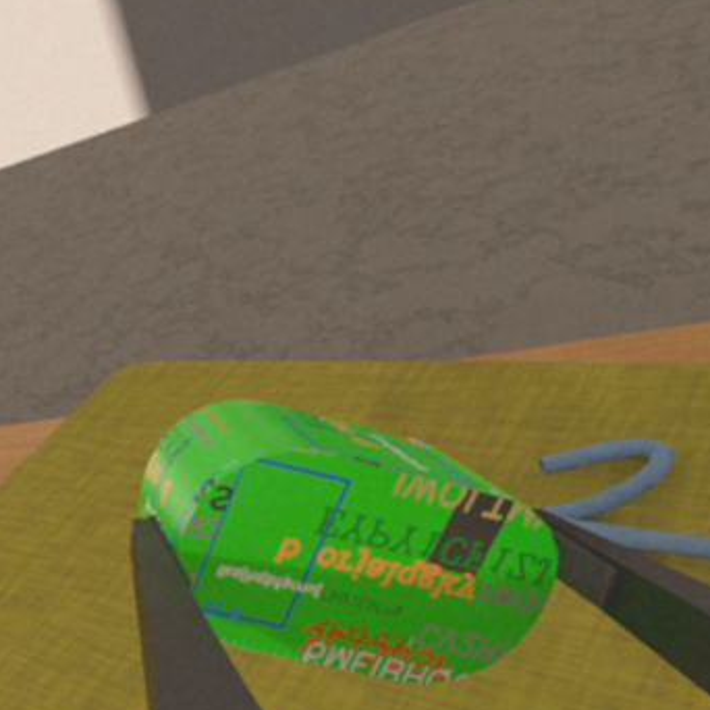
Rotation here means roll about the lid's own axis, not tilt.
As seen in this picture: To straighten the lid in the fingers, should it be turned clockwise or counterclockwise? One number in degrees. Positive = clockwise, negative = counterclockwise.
-15
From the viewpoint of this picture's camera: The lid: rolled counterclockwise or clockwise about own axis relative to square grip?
clockwise
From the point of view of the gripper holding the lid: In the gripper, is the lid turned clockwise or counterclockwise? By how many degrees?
clockwise, 15°
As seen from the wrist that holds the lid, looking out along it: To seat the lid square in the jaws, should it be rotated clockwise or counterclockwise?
counterclockwise
